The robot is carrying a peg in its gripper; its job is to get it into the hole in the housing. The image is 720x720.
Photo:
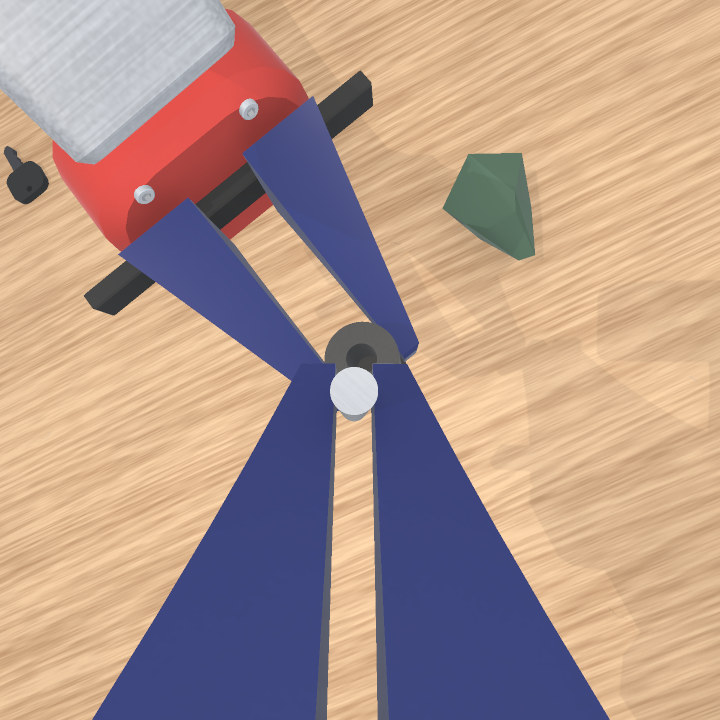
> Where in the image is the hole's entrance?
(361, 358)

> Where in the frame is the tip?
(354, 408)

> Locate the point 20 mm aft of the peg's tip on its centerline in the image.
(354, 403)

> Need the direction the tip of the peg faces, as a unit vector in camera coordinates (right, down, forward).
[-0.01, 0.13, 0.99]

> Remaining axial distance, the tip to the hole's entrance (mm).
Unclear from nearly end-on: probably 0 to 2 mm. A look from the side would help.

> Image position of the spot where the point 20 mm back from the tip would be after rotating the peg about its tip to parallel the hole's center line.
(340, 405)

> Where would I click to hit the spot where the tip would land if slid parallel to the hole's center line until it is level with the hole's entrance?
(354, 408)

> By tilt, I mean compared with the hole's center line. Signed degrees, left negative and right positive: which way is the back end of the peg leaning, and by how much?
+7.4°

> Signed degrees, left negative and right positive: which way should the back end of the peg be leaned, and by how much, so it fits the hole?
-7.4°

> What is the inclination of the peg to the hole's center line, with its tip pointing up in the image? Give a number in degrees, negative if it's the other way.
-0.9

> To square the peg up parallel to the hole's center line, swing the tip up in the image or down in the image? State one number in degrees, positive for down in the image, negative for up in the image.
-0.9

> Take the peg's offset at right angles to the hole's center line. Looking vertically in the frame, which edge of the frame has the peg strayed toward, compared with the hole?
The bottom edge

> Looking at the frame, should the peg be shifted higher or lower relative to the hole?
Higher
